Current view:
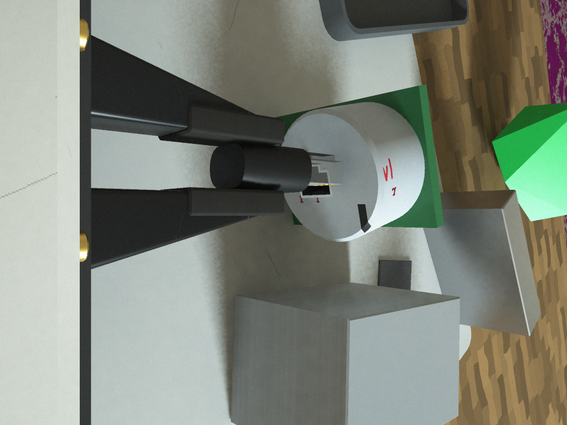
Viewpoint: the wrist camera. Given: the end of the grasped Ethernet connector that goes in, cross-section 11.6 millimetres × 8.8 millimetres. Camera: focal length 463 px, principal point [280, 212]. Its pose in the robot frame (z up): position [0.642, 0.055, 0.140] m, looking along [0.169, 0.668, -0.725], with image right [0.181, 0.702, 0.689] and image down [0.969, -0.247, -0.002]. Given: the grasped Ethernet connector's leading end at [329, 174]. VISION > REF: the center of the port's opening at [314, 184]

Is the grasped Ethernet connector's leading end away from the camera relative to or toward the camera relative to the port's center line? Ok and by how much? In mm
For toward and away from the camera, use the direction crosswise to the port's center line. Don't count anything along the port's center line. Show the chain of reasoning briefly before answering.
Leading end at [329, 174], port at [314, 184]
Gap along the axis ≈ 4.2 mm
Pushed straight in, it lands at [337, 171]
Its miss has a component of 26.3 px toward the camera
Scale that way ≈ 2.38 px/mm
Offset = 26.3 / 2.38 = 11.1 mm
Final answer: 11.1 mm toward

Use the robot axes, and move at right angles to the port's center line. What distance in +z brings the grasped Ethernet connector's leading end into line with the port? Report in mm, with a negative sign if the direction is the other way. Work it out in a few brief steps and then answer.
Move down in the image ≈ 1.6 mm, along [0.99, 0.00, 0.17]
Move away from the camera ≈ 11.0 mm, along [0.17, 0.00, -0.99]
z: 1.6 × 0.17 + 11.0 × -0.99 = -10.6 mm
Final answer: -10.6

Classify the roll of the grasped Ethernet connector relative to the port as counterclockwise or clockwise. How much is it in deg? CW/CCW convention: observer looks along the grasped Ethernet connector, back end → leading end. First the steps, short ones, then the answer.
Across its leading end, its midline runs from [329, 188] to [329, 159]
Matched to the port, that would run from [329, 188] to [329, 159]
So it's rolled about 0°
Final answer: 0°

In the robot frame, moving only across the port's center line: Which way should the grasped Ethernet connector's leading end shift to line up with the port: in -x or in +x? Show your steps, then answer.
Move down in the image ≈ 1.6 mm, along [0.99, 0.00, 0.17]
Move away from the camera ≈ 11.0 mm, along [0.17, 0.00, -0.99]
x: 1.6 × 0.99 + 11.0 × 0.17 = 3.5 mm
Final answer: +x

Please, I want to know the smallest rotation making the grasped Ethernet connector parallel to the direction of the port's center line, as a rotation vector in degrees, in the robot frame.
[-4, 0, 14]

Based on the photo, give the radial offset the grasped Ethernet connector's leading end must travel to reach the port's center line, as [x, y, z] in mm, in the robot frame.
[3.5, 0.0, -10.6]

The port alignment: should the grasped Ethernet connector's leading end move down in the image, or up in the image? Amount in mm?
1.6 mm down

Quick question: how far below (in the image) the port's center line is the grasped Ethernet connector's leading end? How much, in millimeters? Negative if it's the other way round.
-1.6
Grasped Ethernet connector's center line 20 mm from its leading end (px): [278, 170]
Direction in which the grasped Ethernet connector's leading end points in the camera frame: [0.77, 0.00, 0.63]
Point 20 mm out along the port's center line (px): [270, 198]
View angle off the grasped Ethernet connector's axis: 45°
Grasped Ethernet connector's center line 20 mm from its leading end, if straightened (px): [283, 188]
